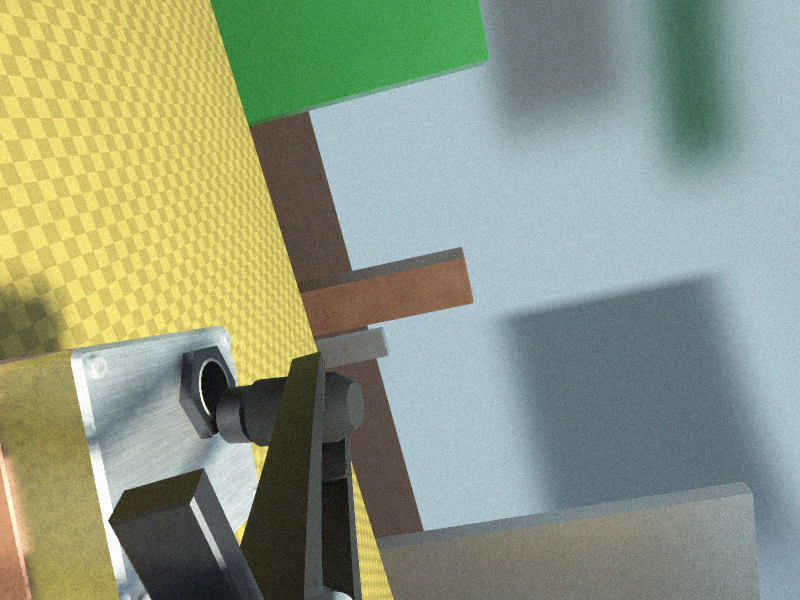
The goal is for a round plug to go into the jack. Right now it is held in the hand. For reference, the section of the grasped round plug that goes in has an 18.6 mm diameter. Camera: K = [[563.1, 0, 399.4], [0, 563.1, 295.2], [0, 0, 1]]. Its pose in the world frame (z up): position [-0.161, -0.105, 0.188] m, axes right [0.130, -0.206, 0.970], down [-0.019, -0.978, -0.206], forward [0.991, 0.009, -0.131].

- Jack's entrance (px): [215, 389]
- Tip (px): [225, 415]
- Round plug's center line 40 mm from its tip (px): [335, 406]
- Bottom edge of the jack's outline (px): [219, 417]
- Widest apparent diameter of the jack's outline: 57 px
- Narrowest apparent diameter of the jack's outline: 27 px
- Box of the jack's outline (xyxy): [200, 361, 229, 417]
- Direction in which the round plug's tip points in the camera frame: [-0.95, 0.13, 0.28]
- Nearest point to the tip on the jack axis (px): [218, 388]
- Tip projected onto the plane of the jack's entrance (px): [222, 416]
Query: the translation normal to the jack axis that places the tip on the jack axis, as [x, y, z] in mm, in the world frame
[-0.8, 9.4, 0.0]
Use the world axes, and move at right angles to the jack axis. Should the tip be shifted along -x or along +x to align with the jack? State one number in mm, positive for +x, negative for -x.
-0.8
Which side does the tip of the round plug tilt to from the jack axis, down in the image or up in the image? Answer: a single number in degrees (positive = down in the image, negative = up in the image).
-4.9
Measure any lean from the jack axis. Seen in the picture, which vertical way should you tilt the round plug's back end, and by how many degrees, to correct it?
Up, 4.9°
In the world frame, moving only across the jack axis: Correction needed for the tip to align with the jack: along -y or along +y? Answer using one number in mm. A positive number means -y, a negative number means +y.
-9.4
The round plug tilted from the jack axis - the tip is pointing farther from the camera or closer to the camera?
Farther
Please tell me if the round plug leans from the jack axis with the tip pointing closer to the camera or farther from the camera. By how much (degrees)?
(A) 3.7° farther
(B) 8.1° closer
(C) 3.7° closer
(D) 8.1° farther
D
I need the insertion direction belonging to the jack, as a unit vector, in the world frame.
[0.00, 0.00, -1.00]
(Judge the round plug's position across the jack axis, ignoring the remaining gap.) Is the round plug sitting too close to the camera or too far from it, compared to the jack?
Too far
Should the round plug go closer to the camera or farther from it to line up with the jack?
Closer
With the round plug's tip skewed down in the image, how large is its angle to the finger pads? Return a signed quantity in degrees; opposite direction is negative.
-1.4
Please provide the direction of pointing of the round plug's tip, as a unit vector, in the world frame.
[0.15, 0.07, -0.99]
